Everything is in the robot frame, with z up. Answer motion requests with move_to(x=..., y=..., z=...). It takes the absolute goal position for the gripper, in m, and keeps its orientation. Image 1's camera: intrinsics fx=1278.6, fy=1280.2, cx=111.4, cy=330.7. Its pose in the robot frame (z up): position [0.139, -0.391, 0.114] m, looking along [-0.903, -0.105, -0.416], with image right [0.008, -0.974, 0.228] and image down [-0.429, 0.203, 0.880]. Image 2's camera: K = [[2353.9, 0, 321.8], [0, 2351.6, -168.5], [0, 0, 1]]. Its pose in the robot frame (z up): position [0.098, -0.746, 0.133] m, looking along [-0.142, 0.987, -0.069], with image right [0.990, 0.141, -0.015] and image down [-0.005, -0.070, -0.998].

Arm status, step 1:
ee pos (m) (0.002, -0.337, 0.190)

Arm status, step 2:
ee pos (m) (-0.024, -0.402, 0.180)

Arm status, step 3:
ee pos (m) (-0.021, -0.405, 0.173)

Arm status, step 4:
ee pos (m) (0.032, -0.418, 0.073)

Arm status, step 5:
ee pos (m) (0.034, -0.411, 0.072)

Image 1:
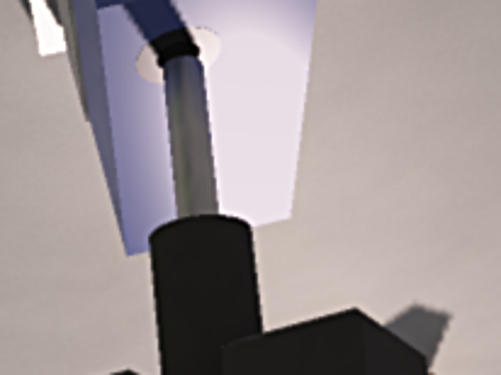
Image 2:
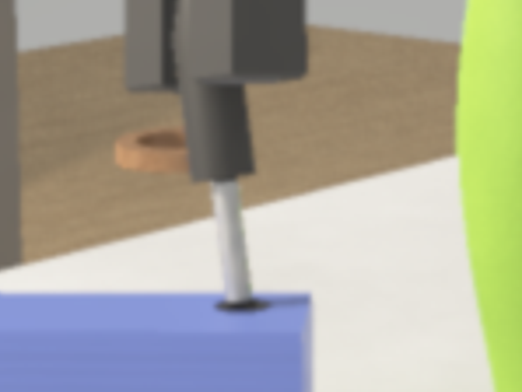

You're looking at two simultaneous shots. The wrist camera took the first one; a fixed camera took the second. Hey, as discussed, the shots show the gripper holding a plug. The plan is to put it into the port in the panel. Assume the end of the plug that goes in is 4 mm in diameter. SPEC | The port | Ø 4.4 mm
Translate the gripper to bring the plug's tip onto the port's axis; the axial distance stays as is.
move_to(x=0.034, y=-0.411, z=0.072)
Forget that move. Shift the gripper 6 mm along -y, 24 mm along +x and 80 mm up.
move_to(x=0.058, y=-0.417, z=0.152)
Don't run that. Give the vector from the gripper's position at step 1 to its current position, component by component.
(0.032, -0.074, -0.118)
